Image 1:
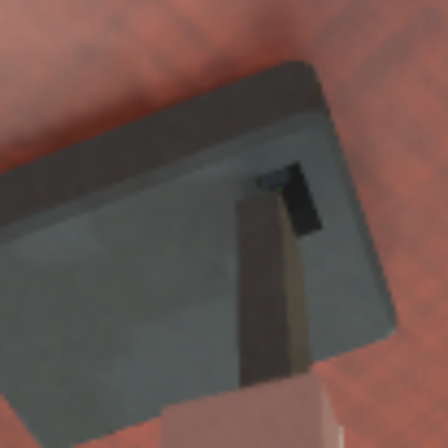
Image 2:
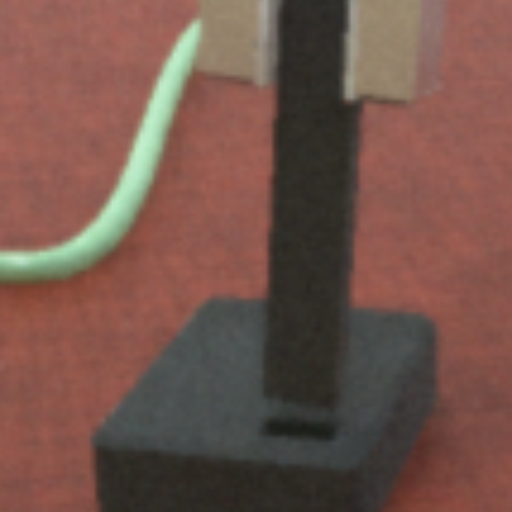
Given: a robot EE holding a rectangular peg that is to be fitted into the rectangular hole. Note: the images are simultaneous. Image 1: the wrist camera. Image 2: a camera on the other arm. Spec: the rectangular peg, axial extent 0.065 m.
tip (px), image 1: (269, 228)
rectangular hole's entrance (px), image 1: (289, 204)
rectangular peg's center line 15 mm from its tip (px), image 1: (273, 293)
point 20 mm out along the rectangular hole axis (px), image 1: (312, 290)
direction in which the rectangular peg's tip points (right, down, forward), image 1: [-0.02, -0.72, 0.69]
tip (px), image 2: (303, 398)
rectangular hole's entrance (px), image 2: (299, 429)
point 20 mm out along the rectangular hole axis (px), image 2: (295, 313)
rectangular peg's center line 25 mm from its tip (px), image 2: (311, 249)
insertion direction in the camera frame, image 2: [-0.03, 0.87, 0.49]
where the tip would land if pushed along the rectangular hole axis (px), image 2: (304, 419)
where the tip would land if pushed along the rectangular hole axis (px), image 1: (266, 213)
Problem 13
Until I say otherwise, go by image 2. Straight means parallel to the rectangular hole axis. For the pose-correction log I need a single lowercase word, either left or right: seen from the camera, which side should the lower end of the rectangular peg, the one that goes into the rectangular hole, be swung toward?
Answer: right
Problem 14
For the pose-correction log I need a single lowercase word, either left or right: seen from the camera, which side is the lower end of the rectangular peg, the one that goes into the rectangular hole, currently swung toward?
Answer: left
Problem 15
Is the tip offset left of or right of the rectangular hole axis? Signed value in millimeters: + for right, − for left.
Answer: +1
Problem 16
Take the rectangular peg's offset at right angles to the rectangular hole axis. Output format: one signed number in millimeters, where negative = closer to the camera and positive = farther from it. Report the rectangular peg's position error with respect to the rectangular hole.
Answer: 4
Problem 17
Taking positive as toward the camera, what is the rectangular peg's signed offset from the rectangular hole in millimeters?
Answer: -4 mm
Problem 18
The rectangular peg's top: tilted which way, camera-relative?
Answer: Away from the camera.
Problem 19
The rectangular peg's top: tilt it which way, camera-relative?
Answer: Toward the camera.
